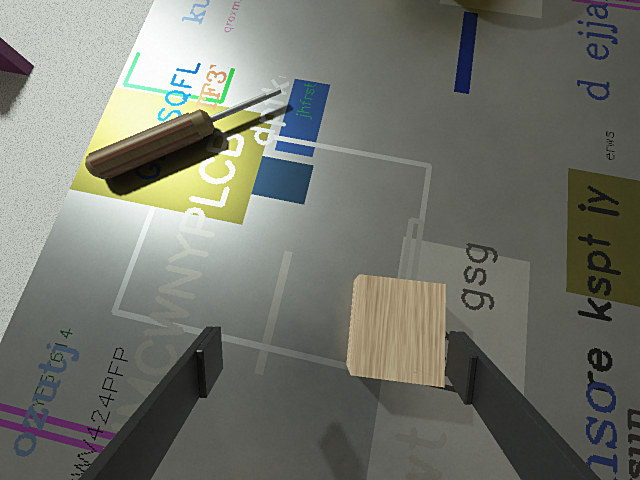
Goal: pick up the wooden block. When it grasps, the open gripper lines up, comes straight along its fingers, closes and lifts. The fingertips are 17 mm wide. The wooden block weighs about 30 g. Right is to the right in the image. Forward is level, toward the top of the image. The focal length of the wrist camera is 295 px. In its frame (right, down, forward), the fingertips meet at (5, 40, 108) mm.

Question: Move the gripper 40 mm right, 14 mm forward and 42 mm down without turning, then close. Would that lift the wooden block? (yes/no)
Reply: yes

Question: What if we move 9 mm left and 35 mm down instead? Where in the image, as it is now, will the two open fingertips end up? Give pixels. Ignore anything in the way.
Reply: (229, 339) and (399, 342)

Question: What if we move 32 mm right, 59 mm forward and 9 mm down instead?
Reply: (310, 204) and (496, 206)
